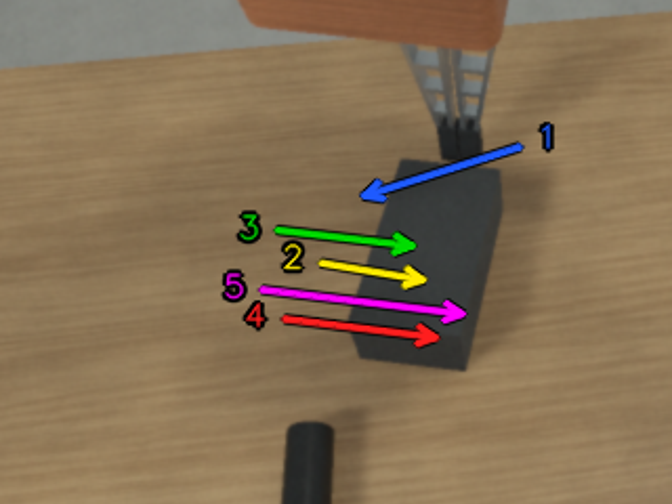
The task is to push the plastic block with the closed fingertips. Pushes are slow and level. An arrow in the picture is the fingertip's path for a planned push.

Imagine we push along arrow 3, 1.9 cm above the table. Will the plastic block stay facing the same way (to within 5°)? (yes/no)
yes
